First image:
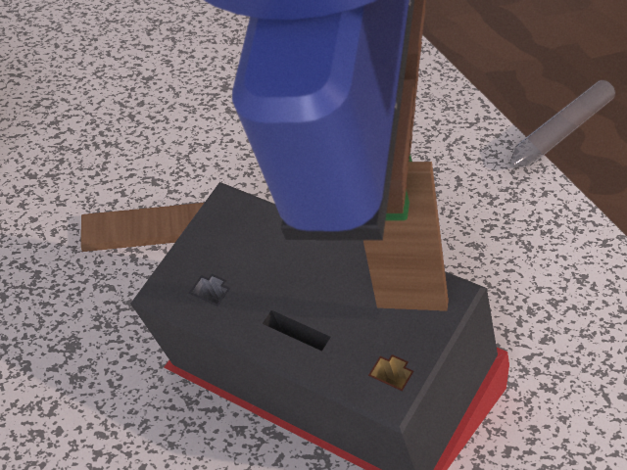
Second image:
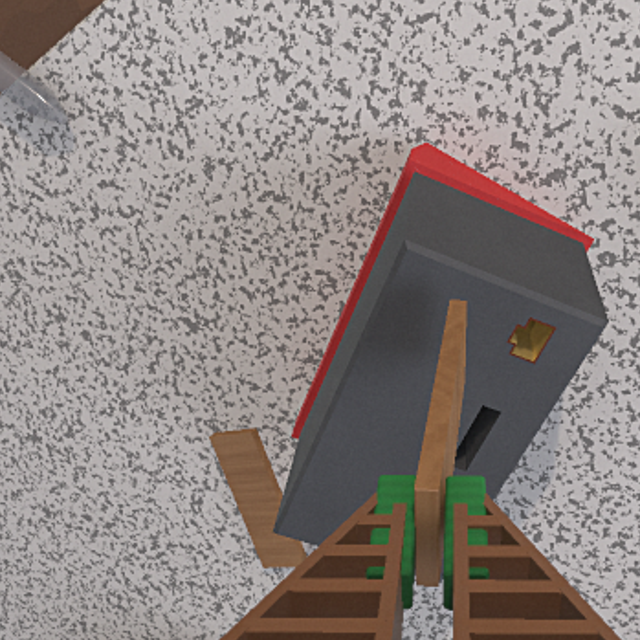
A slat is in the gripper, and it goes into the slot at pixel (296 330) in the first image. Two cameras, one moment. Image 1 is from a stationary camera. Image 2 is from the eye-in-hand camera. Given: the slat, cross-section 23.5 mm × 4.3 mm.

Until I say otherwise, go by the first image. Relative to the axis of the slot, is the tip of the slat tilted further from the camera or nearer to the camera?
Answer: nearer
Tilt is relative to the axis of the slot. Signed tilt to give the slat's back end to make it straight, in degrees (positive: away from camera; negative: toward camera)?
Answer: -3°
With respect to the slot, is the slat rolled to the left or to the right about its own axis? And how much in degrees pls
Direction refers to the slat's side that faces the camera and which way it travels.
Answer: right, 23°
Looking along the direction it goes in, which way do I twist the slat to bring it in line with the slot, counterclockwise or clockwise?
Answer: Twist it 23° clockwise.
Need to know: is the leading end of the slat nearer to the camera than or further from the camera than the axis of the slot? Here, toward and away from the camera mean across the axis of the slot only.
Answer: nearer
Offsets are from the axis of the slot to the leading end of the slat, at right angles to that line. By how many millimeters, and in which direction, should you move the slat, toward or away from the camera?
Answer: 12.9 mm away from the camera
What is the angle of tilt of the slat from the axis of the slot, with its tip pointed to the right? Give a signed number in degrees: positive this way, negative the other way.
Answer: -4
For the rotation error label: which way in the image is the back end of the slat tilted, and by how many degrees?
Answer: Right, 4°
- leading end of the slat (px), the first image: (412, 304)
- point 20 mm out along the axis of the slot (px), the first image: (282, 301)
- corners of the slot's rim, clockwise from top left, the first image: (271, 309), (331, 336), (321, 351), (262, 323)
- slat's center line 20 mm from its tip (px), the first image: (407, 269)
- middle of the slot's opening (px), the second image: (474, 439)
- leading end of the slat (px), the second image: (457, 340)
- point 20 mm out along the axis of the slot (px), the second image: (475, 486)
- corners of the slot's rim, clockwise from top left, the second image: (482, 405), (501, 412), (465, 471), (447, 465)
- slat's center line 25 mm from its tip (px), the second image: (449, 394)
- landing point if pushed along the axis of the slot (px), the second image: (457, 319)
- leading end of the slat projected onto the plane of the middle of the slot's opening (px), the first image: (416, 319)
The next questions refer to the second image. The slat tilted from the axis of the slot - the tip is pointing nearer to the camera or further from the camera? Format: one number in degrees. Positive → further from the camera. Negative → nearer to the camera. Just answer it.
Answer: 2
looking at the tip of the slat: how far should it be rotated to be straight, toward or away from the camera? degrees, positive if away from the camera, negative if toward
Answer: -2°
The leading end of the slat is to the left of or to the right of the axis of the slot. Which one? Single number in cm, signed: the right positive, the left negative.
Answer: -0.42
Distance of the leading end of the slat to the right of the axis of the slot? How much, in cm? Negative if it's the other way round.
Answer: -0.42
